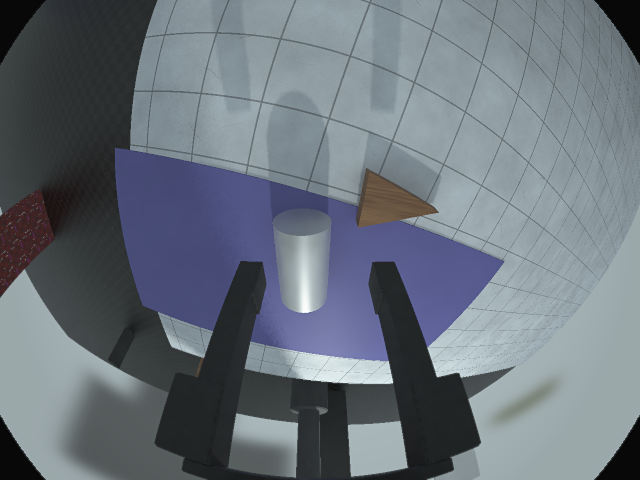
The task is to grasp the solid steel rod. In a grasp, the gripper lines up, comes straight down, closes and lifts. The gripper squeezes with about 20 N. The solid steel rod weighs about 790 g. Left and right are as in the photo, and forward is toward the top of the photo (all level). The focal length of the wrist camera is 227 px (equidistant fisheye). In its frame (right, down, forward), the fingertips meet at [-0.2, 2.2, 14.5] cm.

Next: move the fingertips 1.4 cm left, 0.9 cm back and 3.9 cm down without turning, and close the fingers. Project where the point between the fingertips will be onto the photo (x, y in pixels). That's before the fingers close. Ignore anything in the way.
[300, 249]

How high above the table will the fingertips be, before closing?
1.3 cm

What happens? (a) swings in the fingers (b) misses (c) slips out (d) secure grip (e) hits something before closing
d

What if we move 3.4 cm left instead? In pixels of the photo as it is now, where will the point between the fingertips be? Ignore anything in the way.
[265, 273]

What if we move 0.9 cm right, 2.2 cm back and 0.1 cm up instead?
[330, 297]

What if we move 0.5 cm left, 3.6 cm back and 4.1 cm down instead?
[312, 274]

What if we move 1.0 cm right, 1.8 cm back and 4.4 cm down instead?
[329, 255]

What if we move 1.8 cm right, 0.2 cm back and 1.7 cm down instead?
[343, 259]

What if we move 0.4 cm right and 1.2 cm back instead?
[323, 287]

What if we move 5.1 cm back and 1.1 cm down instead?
[317, 310]

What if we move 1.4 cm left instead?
[295, 273]
